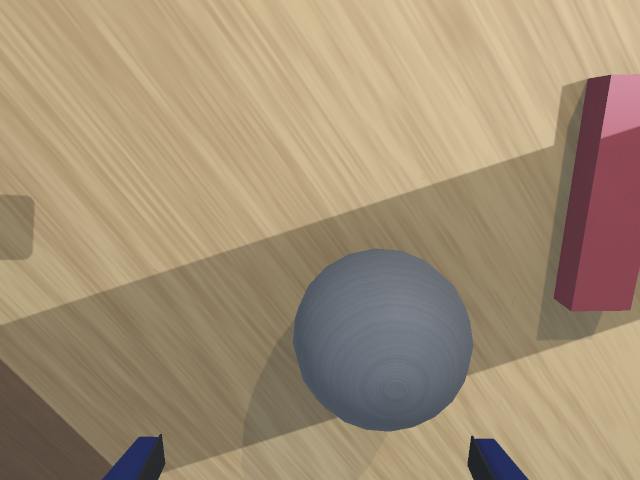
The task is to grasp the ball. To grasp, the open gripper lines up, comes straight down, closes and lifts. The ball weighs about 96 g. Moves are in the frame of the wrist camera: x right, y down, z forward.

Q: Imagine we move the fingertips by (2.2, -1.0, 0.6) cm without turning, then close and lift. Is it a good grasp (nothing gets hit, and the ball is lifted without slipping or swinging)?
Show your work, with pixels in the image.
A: Open fingertips: (246, 403) and (535, 405)
Their height above the table: 7.3 cm
Way in: clear.
Between the pads: nothing. They close 0.5 cm short of it.
Answer: No

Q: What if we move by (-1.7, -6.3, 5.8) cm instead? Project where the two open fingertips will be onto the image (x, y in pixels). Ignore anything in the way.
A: (176, 231) and (378, 232)

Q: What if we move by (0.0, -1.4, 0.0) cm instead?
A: (163, 400) and (469, 401)

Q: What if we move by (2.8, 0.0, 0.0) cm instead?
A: (262, 449) and (566, 450)

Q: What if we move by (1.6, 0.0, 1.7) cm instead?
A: (234, 422) and (500, 423)
